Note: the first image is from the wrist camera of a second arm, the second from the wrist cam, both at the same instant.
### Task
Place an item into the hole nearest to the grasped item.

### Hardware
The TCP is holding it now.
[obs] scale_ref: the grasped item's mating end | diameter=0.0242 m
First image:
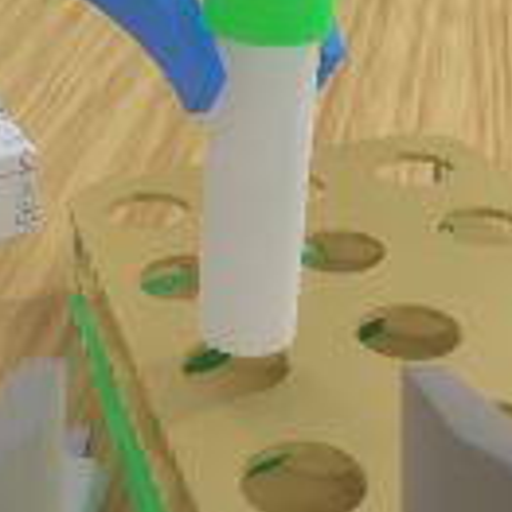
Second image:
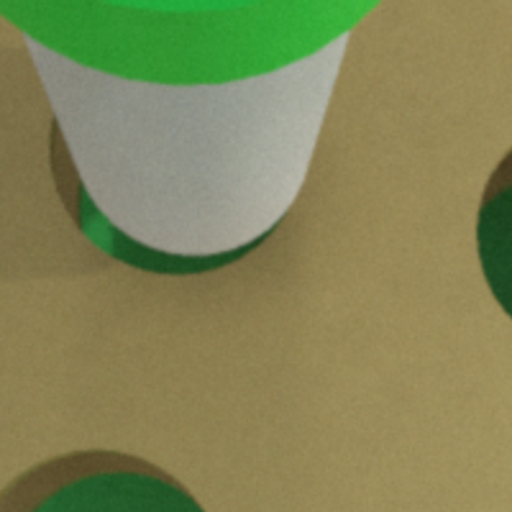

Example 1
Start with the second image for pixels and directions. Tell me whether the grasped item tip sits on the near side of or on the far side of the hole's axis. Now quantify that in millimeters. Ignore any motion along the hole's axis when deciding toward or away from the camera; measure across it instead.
near side, 2.0 mm

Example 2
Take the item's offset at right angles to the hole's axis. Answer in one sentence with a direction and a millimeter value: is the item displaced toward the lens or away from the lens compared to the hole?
It is displaced 2.0 mm toward the lens.

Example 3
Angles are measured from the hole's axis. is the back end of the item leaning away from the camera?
no

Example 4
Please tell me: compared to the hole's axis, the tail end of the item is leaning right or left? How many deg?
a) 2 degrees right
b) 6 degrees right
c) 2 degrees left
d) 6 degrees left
a

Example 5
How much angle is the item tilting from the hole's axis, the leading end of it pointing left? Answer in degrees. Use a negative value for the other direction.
2
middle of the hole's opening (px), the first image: (235, 364)
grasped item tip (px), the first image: (245, 330)
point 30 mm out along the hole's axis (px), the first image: (231, 257)
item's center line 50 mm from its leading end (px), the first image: (257, 149)
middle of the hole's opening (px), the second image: (176, 149)
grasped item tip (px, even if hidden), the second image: (192, 136)
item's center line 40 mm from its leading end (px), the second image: (187, 25)
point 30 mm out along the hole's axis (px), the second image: (153, 50)
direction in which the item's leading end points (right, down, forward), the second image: [-0.09, -0.08, 0.99]
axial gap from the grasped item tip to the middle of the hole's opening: 9.8 mm
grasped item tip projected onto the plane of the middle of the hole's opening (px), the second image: (197, 163)
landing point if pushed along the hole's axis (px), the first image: (246, 364)

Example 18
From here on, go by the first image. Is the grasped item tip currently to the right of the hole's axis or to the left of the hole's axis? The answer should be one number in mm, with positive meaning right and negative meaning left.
2.7

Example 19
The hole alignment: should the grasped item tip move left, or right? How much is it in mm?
left, 2.7 mm
